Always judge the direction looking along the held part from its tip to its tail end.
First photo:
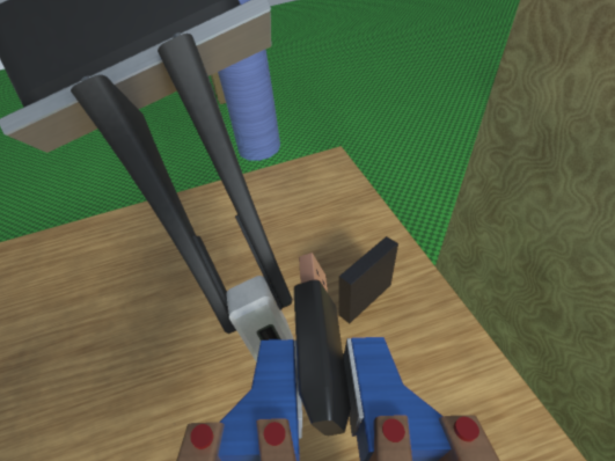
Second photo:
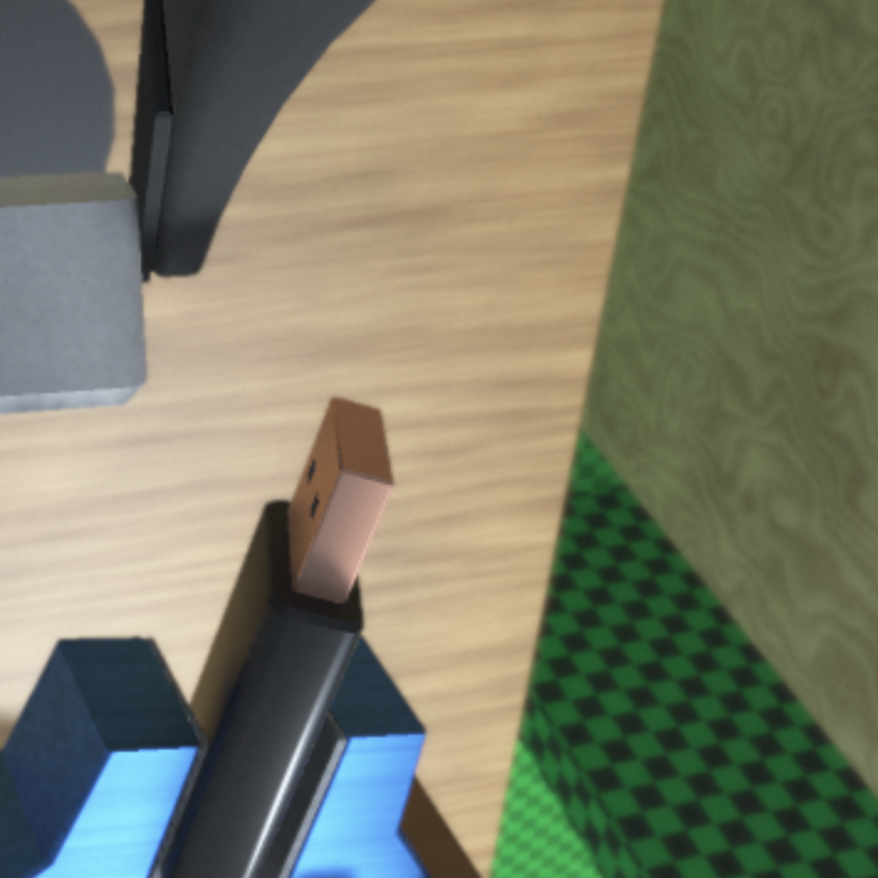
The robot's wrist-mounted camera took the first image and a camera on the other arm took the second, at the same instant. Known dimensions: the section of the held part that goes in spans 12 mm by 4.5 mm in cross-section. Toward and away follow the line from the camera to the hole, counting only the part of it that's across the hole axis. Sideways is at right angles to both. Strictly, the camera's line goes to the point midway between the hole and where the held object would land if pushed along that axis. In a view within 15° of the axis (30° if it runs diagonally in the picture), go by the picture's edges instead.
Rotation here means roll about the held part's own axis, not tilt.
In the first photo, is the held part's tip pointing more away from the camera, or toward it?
away

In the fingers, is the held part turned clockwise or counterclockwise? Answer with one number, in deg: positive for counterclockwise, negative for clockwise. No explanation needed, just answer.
-23

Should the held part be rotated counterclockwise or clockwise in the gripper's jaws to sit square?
counterclockwise
